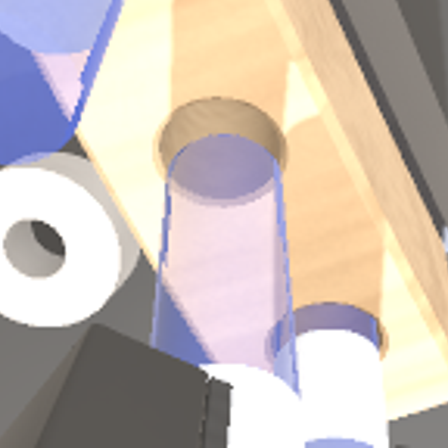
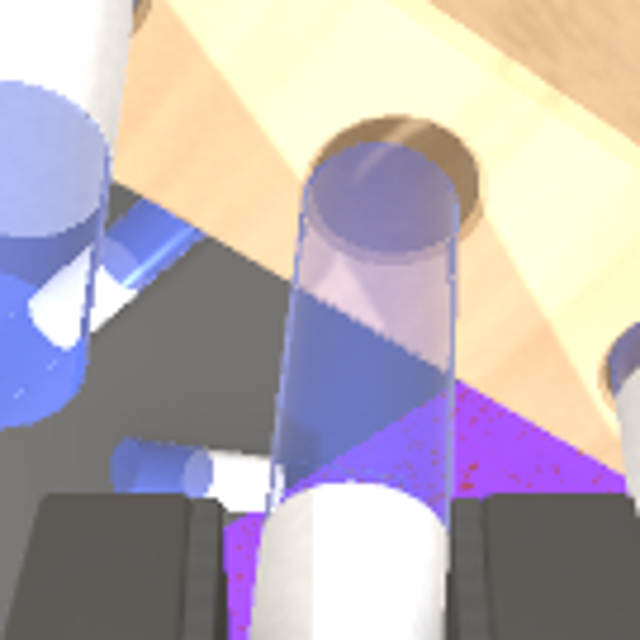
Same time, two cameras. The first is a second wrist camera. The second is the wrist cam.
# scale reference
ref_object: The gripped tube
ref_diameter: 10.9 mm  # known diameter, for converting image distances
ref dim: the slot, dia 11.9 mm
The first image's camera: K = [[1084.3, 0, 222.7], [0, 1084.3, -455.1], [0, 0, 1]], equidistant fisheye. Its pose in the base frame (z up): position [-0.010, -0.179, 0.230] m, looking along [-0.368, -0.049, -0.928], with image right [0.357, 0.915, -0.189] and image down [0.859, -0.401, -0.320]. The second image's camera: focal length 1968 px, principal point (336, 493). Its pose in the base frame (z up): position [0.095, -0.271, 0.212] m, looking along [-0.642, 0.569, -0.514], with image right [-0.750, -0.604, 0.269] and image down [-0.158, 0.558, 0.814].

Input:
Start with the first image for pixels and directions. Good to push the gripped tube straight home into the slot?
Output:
No. Tilt the gripped tube's tail end 3° left, pivoting on its tip. Move the gripped tube 0.7 mm left and 1.2 mm towards the camera. Then slide it straight in.
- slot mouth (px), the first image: (219, 154)
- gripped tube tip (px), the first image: (224, 175)
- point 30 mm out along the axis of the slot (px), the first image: (194, 351)
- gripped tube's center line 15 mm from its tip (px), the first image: (223, 269)
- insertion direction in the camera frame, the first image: [0.06, 0.01, 1.00]
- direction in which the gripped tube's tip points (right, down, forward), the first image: [0.00, -0.01, 1.00]
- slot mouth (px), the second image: (395, 192)
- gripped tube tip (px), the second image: (380, 201)
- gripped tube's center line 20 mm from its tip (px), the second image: (366, 397)
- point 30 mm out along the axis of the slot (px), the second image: (405, 497)
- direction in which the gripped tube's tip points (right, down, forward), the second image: [0.06, -0.72, 0.70]
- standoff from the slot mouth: 2.1 mm
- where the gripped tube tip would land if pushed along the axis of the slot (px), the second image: (380, 183)
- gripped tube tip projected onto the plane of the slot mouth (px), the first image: (225, 164)
